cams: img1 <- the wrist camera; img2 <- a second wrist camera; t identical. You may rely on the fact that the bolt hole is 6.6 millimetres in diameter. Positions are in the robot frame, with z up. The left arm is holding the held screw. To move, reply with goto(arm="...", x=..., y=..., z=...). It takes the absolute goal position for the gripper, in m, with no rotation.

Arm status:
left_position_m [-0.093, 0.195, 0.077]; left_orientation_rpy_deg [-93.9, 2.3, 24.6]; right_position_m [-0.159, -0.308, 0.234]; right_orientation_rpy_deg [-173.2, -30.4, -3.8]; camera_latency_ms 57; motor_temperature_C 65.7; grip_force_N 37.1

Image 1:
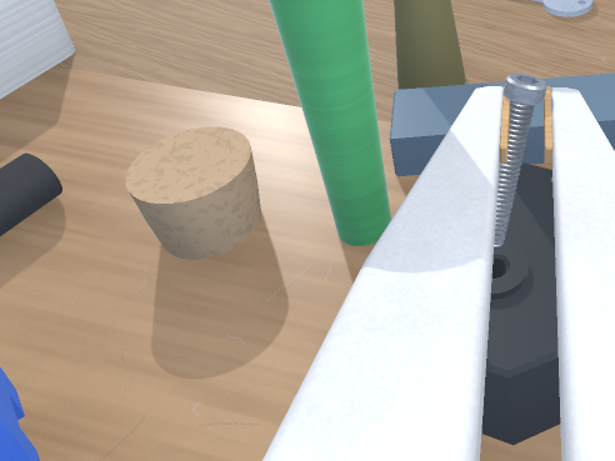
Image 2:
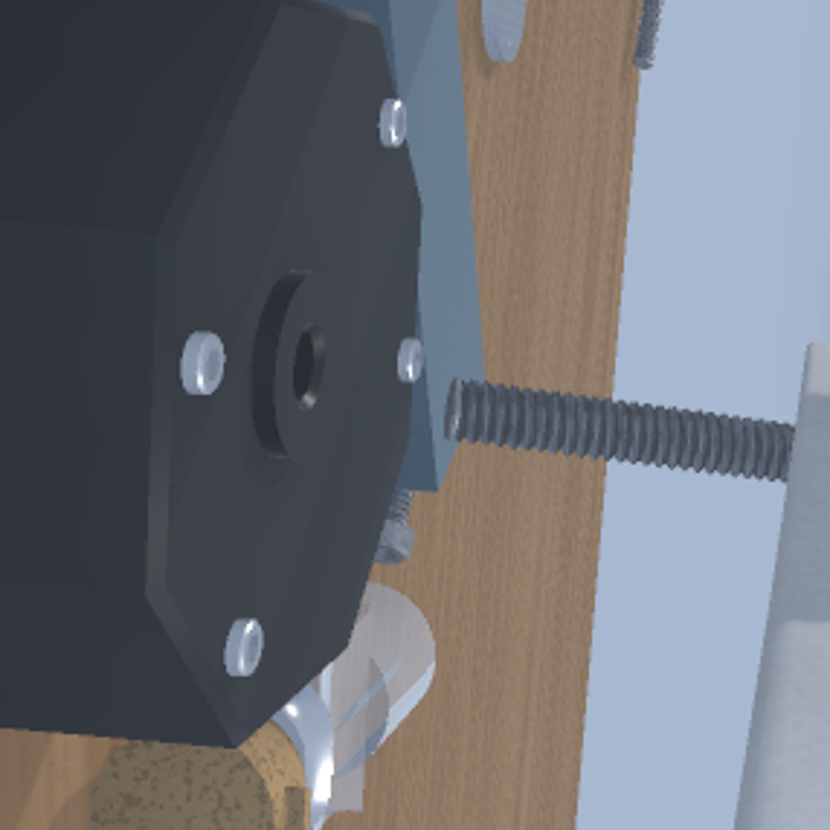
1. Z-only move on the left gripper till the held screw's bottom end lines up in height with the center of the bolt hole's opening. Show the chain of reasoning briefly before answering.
Now at [-0.093, 0.195, 0.077]
Move by [0.000, 0.000, -0.014]
x: -0.093 + 0.000 = -0.093
y: 0.195 + 0.000 = 0.195
z: 0.077 - 0.014 = 0.063
=> goto(arm="left", x=-0.093, y=0.195, z=0.063)
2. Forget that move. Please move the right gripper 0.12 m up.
goto(arm="right", x=-0.159, y=-0.308, z=0.354)
